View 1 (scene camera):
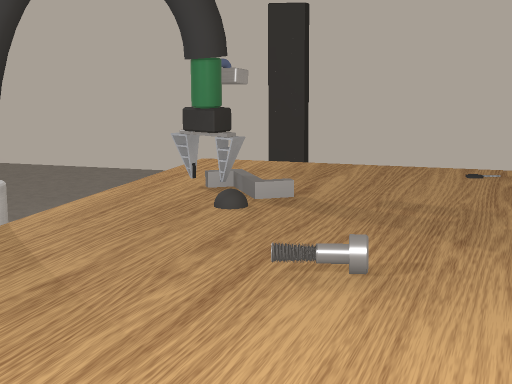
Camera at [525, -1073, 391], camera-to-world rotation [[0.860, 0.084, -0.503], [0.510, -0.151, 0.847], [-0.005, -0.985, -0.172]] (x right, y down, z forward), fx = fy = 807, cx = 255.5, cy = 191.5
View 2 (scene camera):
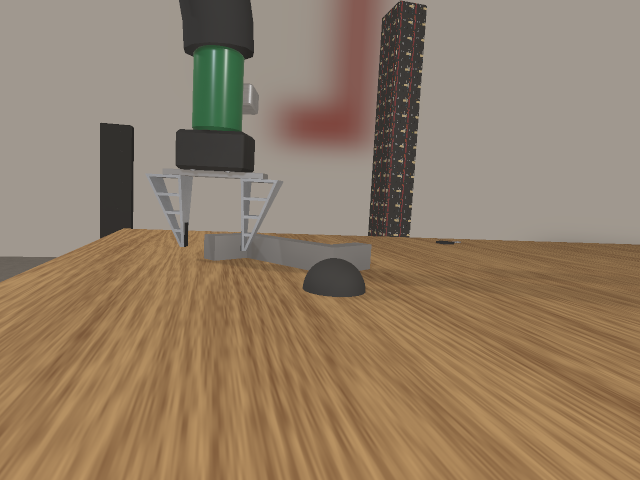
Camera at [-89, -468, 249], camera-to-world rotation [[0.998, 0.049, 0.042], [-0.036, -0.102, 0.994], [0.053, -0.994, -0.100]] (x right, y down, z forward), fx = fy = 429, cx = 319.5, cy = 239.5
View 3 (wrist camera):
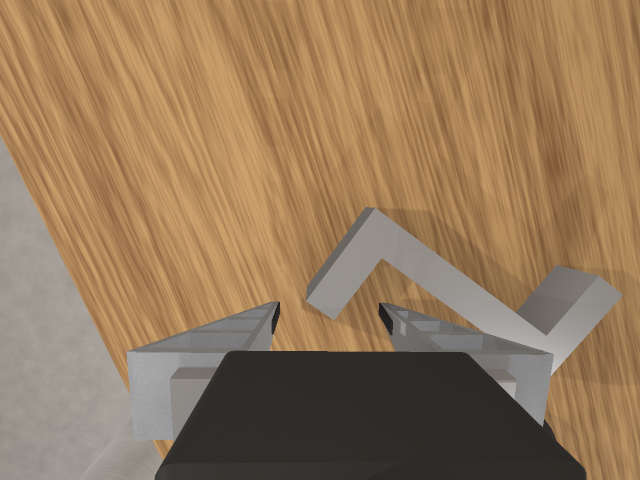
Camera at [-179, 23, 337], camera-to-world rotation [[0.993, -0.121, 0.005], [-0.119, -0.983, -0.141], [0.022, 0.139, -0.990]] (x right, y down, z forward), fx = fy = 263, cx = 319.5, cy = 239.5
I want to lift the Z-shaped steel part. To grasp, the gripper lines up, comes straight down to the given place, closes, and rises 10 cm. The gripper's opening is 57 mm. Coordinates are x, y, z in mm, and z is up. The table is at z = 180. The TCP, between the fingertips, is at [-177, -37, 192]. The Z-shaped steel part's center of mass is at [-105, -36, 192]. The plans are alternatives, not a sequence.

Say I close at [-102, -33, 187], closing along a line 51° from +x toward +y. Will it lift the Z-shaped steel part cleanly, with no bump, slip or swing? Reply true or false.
true

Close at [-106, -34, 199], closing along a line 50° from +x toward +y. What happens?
It's held firmly, and lifts cleanly.

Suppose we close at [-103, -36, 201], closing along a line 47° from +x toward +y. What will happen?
It's held firmly, and lifts cleanly.

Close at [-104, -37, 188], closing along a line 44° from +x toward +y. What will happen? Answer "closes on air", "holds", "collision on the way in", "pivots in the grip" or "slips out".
holds

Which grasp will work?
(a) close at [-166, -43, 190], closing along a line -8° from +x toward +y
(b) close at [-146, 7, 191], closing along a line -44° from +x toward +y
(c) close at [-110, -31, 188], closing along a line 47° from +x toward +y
(c)

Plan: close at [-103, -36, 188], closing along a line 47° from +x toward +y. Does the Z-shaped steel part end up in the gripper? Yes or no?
Yes
